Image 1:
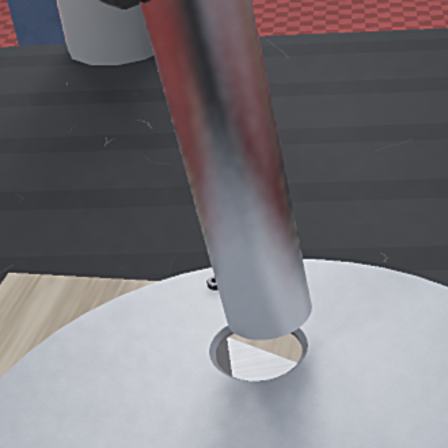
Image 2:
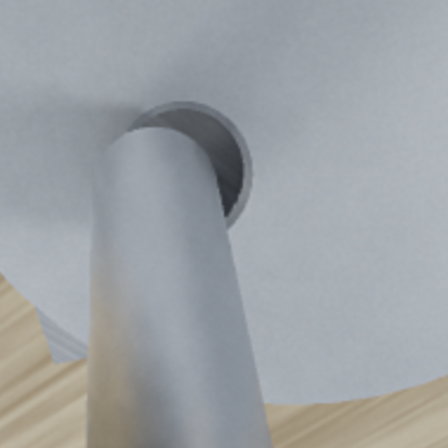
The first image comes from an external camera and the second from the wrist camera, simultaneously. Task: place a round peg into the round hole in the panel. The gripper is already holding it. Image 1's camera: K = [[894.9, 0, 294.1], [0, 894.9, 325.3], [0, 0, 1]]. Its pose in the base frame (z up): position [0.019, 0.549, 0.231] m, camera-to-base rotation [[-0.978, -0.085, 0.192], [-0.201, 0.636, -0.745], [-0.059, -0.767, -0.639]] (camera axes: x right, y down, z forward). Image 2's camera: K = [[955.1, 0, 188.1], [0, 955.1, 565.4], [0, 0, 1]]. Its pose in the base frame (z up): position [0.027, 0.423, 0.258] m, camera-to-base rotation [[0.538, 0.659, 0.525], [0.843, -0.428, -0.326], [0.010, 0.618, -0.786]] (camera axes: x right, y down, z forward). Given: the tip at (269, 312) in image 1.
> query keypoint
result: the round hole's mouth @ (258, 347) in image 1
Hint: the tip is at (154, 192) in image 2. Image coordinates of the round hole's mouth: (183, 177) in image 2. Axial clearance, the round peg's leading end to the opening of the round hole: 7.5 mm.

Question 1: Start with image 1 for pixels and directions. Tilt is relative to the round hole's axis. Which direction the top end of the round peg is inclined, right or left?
It is inclined to the left.
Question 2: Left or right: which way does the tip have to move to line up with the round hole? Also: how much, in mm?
3.3 mm left
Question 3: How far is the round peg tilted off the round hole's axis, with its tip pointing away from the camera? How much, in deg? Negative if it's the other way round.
-2
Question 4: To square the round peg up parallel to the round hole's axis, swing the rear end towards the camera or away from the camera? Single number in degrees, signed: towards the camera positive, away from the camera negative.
2
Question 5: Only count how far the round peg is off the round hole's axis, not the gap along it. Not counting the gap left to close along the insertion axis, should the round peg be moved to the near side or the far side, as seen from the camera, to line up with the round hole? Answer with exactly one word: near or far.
near
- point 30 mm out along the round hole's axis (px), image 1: (246, 240)
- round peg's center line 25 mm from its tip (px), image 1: (247, 220)
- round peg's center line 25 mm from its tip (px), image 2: (161, 265)
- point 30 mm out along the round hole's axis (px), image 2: (184, 240)
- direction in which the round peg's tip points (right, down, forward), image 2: [-0.06, -0.69, 0.72]
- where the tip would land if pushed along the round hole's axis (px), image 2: (155, 178)
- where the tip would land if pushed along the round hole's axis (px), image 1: (271, 337)
